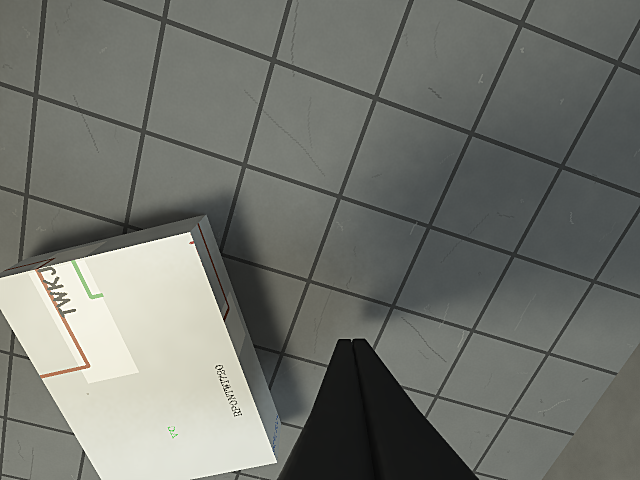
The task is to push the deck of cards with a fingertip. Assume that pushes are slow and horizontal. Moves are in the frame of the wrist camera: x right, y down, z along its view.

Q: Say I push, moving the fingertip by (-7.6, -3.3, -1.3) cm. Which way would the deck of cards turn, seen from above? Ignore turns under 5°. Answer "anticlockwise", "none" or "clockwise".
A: anticlockwise
